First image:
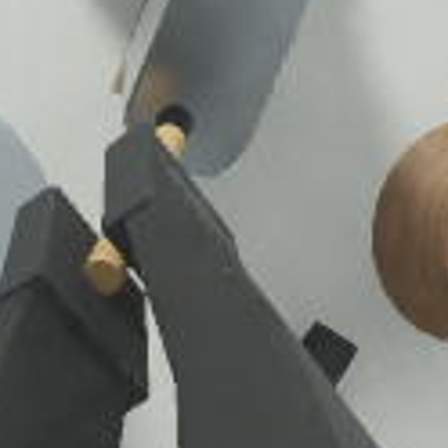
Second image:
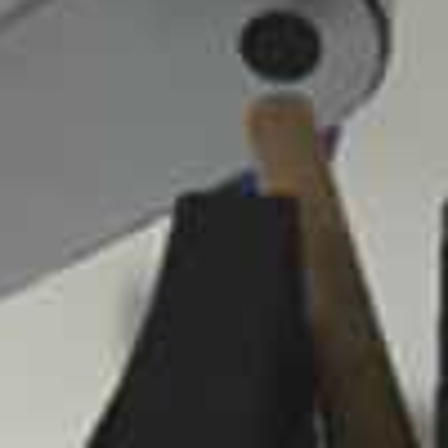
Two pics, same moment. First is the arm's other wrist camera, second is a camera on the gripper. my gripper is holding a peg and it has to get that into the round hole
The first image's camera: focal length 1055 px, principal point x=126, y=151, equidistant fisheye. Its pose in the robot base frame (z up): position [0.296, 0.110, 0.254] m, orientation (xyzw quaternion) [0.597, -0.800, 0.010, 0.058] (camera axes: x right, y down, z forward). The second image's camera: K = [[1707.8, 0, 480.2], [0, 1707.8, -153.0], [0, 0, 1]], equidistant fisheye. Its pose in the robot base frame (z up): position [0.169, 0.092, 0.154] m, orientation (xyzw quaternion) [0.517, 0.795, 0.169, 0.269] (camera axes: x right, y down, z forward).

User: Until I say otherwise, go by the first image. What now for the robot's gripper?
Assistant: Tilt the peg's tail end 14 degrees right and 5 degrees toward the camera, pivoting on its leading end. Shift the peg 1 mm right. Then push it straight in.
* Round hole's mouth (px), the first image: x=174, y=124
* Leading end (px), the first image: x=169, y=139
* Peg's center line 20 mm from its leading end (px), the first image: x=145, y=187
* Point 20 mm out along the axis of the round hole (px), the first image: x=178, y=157
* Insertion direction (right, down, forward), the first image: [0.00, -0.33, 0.94]
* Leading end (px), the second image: x=280, y=120
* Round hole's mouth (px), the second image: x=280, y=47
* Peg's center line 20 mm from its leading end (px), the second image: x=321, y=270
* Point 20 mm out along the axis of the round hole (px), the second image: x=256, y=174
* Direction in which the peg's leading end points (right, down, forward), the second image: [-0.26, -0.45, 0.86]
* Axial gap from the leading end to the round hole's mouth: 11 mm
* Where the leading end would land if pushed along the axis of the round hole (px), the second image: x=291, y=56
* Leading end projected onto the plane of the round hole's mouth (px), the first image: x=167, y=122
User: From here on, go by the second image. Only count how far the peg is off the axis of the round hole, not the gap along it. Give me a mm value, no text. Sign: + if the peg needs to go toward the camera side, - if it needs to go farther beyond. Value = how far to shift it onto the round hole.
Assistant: 1
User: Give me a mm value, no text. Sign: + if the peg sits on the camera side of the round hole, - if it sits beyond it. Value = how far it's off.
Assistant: -1
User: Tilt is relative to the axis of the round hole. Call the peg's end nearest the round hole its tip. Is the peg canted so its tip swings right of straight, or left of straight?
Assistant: Left
